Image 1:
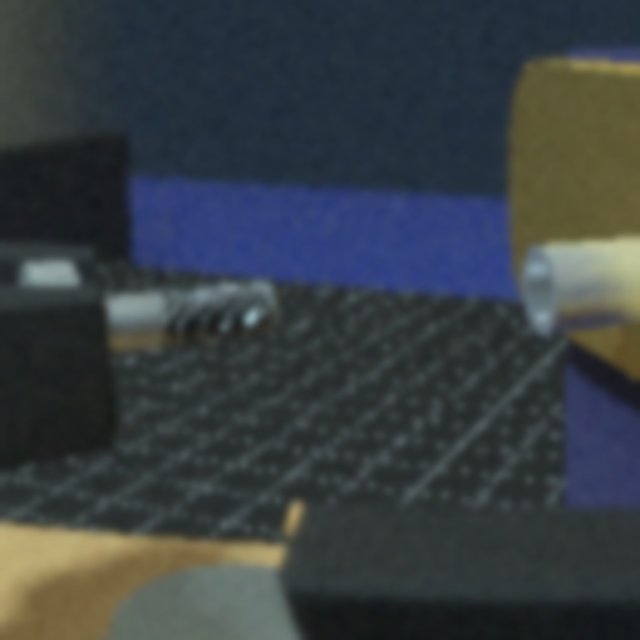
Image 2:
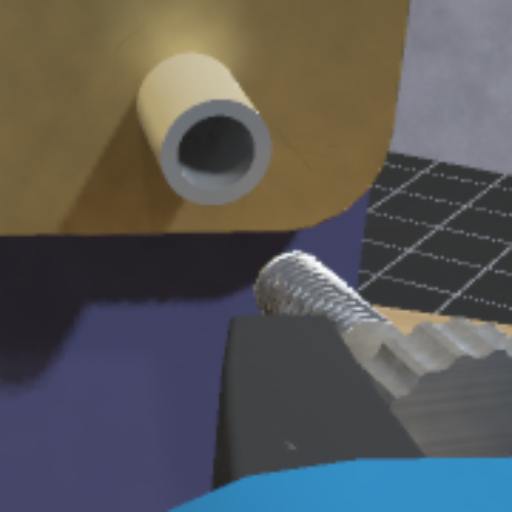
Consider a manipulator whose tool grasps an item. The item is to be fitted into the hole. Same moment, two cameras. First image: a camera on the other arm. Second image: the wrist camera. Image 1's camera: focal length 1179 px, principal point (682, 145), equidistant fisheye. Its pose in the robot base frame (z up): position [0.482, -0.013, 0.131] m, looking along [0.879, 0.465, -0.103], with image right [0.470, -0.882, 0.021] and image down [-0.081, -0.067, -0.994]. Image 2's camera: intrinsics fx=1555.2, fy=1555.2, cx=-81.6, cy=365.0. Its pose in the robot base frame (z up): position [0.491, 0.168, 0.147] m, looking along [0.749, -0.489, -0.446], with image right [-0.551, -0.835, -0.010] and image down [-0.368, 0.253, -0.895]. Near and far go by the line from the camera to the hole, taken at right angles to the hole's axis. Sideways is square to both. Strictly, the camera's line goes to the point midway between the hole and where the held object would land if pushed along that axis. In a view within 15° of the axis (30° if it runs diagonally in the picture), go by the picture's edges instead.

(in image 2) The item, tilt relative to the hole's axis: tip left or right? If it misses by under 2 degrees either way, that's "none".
Left
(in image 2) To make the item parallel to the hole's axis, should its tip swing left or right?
Right
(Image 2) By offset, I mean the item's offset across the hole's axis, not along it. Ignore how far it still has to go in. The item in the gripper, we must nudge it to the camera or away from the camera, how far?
Away from the camera, 1 mm.
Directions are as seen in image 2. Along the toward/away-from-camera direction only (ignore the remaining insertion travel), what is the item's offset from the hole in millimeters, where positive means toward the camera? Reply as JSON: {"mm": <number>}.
{"mm": 1}
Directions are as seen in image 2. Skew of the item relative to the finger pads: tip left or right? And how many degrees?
Left, 11 degrees
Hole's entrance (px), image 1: (539, 290)
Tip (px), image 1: (267, 307)
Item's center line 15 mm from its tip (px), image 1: (138, 322)
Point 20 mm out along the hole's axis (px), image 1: (377, 303)
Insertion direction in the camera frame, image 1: [0.87, -0.03, 0.49]
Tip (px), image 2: (288, 285)
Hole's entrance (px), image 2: (216, 153)
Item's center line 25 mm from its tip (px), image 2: (453, 440)
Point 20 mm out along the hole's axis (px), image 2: (260, 229)
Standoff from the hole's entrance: 33 mm
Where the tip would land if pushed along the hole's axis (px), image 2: (211, 148)
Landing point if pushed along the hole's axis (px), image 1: (537, 285)
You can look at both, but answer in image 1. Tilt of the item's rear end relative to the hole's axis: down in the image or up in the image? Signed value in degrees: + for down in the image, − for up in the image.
3
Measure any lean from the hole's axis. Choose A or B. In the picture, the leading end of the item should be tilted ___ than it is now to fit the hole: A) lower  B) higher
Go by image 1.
A
